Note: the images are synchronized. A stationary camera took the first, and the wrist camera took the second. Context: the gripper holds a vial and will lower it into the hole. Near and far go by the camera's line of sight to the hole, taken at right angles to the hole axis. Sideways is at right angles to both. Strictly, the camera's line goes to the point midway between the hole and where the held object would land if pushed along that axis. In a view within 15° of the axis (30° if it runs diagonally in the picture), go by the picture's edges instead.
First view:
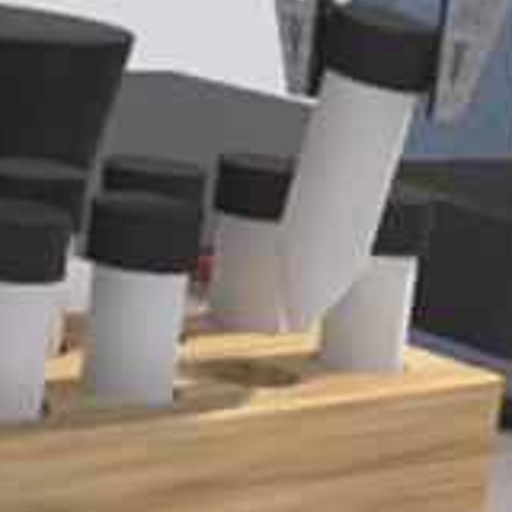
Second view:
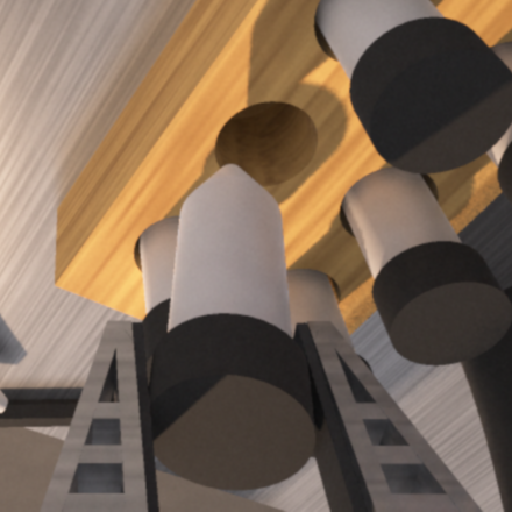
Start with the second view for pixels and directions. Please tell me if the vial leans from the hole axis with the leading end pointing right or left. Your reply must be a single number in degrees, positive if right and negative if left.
8

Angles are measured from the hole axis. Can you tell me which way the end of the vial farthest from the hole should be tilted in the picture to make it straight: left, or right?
Right

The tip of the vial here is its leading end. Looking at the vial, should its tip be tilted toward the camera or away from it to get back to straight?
toward

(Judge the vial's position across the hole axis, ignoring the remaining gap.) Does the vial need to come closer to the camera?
No.

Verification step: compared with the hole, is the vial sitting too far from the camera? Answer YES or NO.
NO
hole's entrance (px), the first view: [247, 373]
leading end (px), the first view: [297, 329]
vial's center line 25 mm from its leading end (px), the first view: [329, 222]
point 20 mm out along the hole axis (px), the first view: [259, 285]
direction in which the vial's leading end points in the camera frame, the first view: [-0.26, 0.92, 0.29]
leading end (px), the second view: [230, 174]
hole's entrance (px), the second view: [266, 145]
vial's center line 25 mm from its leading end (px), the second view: [230, 243]
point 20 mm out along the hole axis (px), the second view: [284, 198]
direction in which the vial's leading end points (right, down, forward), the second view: [0.16, -0.52, 0.84]
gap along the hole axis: 12.0 mm
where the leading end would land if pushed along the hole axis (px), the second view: [222, 143]
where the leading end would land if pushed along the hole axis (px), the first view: [290, 382]

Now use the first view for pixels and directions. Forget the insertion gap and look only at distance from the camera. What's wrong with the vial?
Too close to the camera.

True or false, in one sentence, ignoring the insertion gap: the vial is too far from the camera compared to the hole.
False, it is not too far from the camera.
